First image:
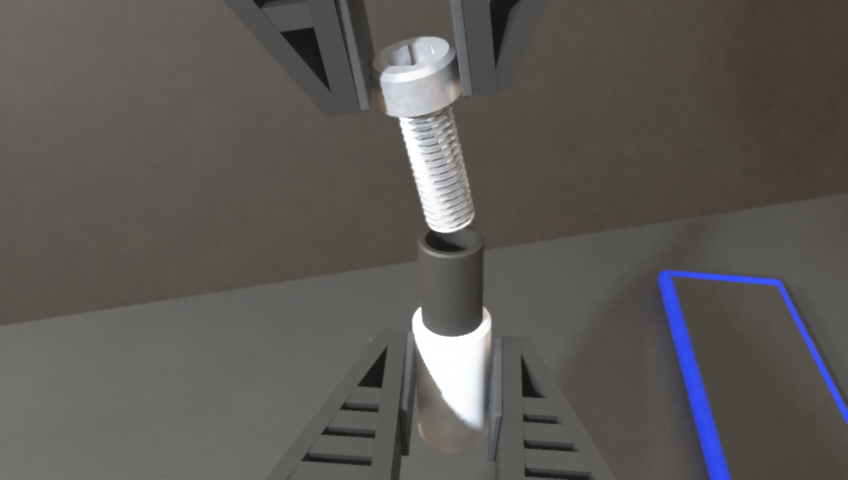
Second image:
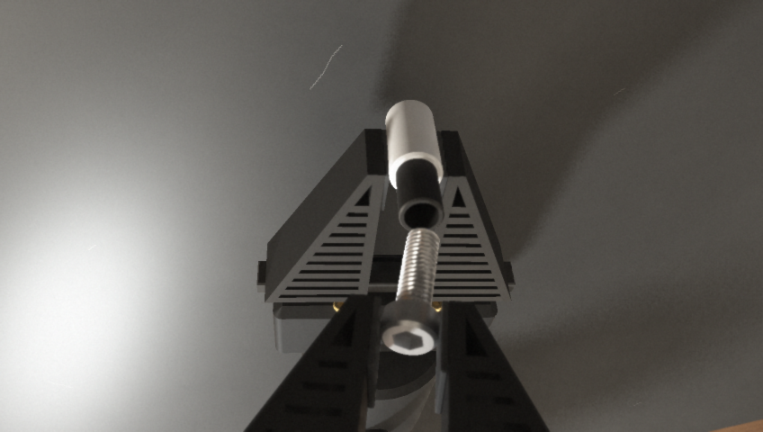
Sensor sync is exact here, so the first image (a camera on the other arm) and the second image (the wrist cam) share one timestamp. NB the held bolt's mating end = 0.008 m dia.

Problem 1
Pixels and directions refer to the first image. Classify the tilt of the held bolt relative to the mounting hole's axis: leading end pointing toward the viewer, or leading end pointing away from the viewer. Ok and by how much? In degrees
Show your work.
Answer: If it were straight, the held bolt would be seen about 60° from end-on
It's seen about 53° from end-on
Its rear end leans 60 - 53 = 7° toward the viewer, so its leading end points away from the viewer
=> away, 7 degrees
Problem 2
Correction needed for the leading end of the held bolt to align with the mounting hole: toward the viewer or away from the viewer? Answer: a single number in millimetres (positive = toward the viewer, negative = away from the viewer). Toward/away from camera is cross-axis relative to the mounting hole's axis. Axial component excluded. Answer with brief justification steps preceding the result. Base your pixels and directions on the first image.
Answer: The first image: leading end at (451, 218), mounting hole at (450, 238)
The second image: leading end at (423, 238), mounting hole at (421, 216)
Let g be the gap along the axis, d the offset away from the first image's camera, and s the offset to the right in the first image
s ≈ 0.1 mm
In the first image it looks 3.2 mm out along the axis: 0.85 g + 0.53 d = 3.2
In the second image it looks 5.1 mm out along the axis: 0.64 g - 0.75 d + 0.13 s = 5.1
Solving: g = 5.2 mm, d = -2.3 mm
=> -2.3
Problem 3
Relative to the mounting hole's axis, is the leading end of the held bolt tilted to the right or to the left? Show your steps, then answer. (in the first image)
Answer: Leading end at (451, 218)
20 mm back along its center line: (424, 110)
If it were straight, that would be at (449, 100)
The difference has a component of 25.0 px to the left
At about 6.86 px/mm, that's 25.0 / 6.86 = 3.6 mm
Its rear end leans asin(3.6 / 20) = 10° that way, so its leading end points to the right
=> right
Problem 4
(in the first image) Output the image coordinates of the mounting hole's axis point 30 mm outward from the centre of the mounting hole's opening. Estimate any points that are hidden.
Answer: (447, 63)
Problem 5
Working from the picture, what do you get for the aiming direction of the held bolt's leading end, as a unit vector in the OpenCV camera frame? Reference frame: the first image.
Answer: [0.22, 0.76, 0.61]
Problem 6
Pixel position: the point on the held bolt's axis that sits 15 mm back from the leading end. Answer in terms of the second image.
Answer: (415, 288)
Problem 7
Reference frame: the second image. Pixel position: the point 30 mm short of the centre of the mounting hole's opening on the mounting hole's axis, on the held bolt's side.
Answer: (433, 309)
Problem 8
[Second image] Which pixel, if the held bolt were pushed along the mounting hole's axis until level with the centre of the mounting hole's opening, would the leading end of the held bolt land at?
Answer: (421, 224)
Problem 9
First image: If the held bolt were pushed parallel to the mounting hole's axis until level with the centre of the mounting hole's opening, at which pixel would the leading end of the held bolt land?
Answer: (451, 245)
